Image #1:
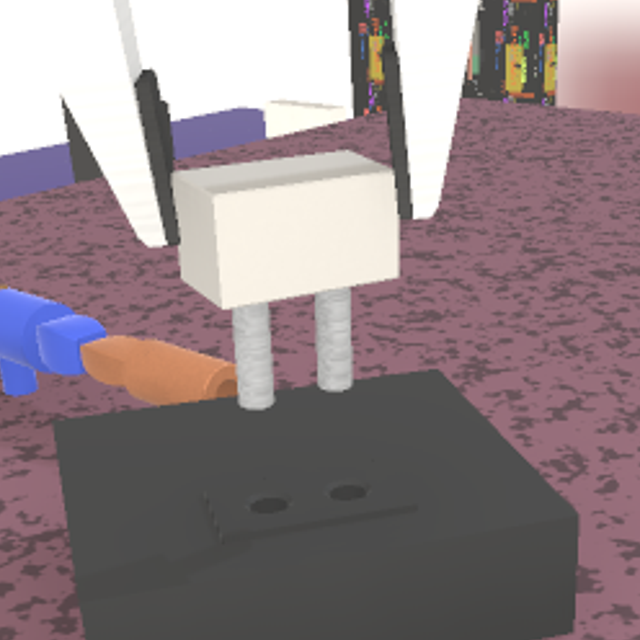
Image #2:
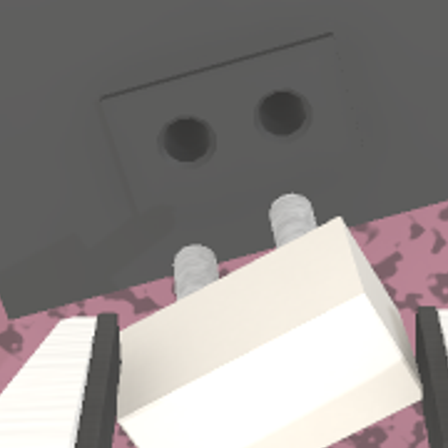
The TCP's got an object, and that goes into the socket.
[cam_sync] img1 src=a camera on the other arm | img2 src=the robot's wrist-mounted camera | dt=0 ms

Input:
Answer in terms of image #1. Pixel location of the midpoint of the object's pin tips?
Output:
[296, 393]
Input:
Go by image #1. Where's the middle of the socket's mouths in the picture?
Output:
[308, 495]
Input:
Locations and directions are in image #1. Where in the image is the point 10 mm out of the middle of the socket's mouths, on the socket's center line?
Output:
[303, 433]
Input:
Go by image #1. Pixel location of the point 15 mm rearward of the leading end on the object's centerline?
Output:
[291, 286]
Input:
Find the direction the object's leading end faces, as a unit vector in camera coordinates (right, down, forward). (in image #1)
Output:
[-0.02, 0.85, 0.52]
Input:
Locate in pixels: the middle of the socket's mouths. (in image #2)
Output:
[234, 129]
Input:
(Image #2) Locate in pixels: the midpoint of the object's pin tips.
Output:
[242, 238]
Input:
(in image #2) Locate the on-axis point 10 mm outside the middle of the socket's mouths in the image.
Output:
[240, 166]
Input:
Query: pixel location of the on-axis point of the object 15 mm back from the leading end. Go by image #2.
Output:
[257, 316]
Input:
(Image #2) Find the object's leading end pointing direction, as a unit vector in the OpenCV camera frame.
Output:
[-0.09, -0.40, 0.91]
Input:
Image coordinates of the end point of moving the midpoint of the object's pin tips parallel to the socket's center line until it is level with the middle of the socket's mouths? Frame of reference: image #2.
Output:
[233, 165]
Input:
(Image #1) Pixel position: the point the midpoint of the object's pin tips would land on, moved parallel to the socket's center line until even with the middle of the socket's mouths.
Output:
[305, 510]
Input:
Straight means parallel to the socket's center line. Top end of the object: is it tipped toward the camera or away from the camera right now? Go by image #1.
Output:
toward
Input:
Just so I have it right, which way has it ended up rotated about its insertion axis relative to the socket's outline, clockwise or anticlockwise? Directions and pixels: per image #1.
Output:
Anticlockwise
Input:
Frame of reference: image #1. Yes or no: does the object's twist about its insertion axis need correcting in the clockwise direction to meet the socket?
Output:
Yes
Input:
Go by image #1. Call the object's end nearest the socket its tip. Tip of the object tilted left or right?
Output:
Left
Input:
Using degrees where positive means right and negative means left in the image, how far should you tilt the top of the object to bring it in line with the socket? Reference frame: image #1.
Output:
-2°
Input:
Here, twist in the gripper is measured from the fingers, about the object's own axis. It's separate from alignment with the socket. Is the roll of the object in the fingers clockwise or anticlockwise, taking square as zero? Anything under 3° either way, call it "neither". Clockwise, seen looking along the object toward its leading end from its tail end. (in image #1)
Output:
anticlockwise
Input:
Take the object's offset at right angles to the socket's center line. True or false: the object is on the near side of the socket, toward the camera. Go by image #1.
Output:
True
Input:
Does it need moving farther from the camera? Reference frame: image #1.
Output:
Yes.
